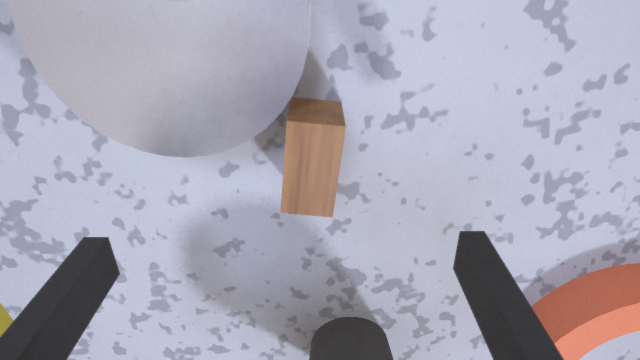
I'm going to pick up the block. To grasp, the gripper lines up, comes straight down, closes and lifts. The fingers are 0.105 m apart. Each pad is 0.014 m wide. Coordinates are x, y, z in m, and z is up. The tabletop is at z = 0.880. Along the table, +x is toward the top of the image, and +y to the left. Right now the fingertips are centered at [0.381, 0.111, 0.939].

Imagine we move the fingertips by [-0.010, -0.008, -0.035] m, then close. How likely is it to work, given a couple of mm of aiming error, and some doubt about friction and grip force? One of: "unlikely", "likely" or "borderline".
likely
